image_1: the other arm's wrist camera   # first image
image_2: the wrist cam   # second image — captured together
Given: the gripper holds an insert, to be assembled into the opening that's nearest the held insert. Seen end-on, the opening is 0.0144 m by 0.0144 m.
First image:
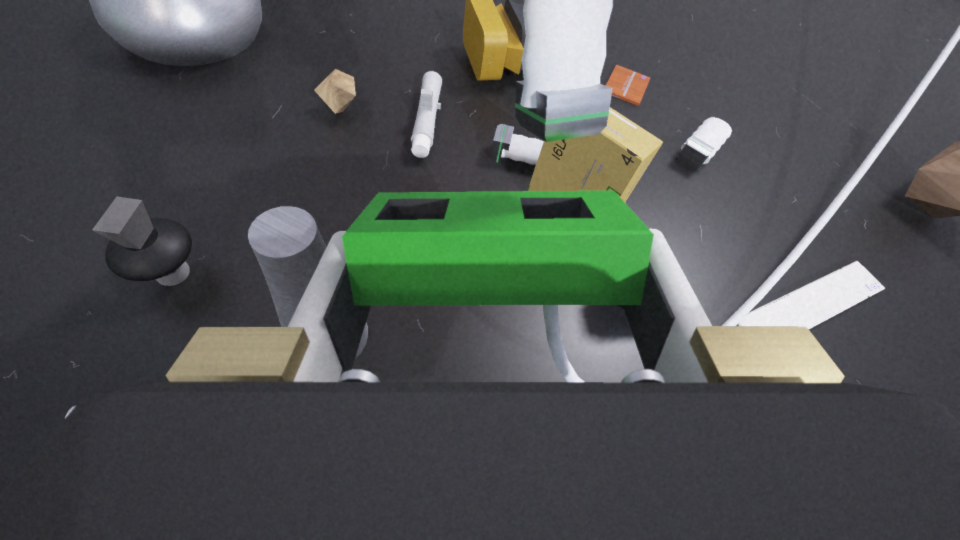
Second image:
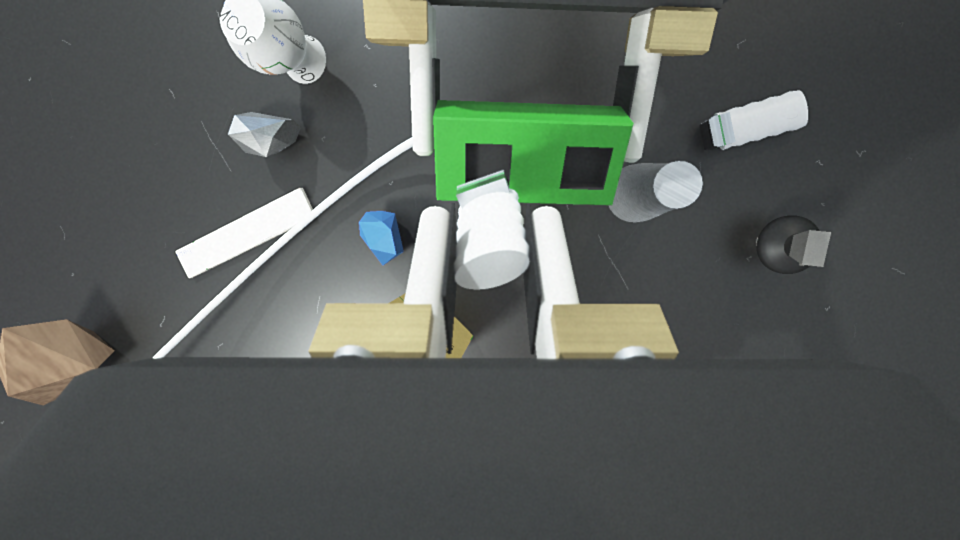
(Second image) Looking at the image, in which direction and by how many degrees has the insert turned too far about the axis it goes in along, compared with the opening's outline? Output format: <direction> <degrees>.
counterclockwise 21.5

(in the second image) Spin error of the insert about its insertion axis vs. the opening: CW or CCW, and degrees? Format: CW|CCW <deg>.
CCW 21.5

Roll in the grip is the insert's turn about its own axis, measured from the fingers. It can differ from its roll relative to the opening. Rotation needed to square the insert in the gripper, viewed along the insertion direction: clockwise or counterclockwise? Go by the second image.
Clockwise

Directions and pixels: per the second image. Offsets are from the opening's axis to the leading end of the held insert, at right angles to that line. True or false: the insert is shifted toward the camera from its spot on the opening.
False

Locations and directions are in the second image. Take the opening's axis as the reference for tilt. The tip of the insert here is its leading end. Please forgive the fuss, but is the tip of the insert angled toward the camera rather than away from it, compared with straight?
No

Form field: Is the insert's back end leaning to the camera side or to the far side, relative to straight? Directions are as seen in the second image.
The back end leans 8.4° to the camera side.
